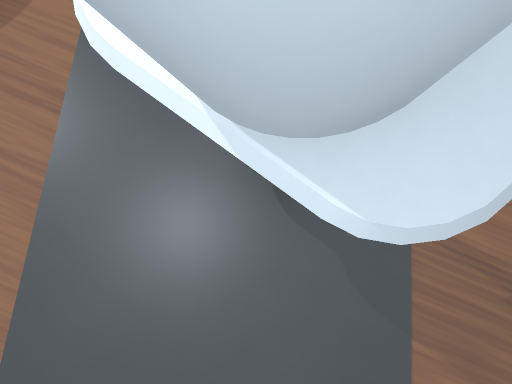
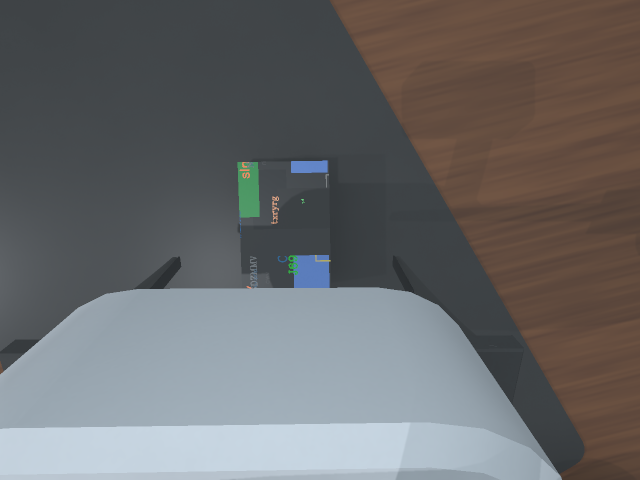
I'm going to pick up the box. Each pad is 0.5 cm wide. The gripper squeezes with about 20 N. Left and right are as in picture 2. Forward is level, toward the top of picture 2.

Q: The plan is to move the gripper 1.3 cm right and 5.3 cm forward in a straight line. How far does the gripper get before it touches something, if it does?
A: All the way
